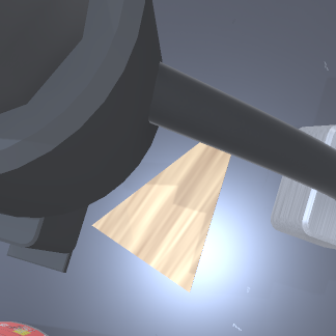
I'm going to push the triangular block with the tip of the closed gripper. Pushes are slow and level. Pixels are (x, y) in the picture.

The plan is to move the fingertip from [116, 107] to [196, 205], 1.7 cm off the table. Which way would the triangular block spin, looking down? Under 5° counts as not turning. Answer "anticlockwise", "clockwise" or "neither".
clockwise
